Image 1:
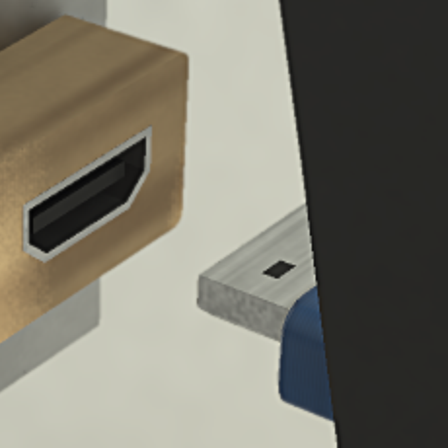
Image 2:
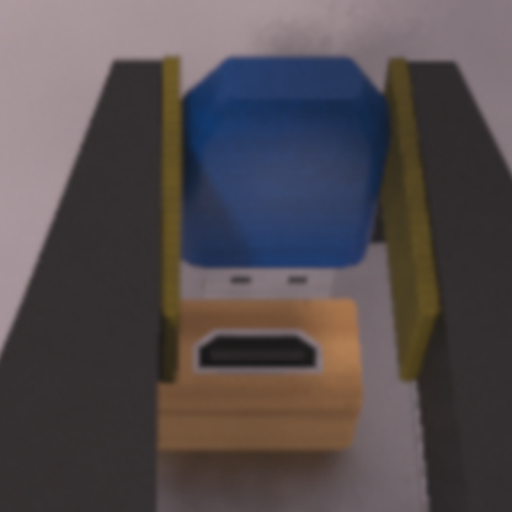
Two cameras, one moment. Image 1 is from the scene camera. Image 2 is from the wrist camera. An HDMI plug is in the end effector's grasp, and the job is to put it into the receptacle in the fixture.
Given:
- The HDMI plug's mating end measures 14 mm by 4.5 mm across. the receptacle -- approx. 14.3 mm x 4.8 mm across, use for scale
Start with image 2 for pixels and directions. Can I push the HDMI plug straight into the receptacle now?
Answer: Yes. It's lined up and straight, so guide it straight in.
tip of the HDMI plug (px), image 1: [252, 260]
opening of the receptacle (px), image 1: [87, 200]
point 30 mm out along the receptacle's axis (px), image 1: [427, 326]
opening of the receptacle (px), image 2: [257, 351]
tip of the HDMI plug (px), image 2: [266, 284]
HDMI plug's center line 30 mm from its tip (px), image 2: [286, 115]
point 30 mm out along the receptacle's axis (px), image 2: [275, 207]
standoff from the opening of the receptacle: 15.3 mm
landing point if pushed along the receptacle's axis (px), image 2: [257, 352]
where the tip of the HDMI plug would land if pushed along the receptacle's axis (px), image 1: [87, 199]
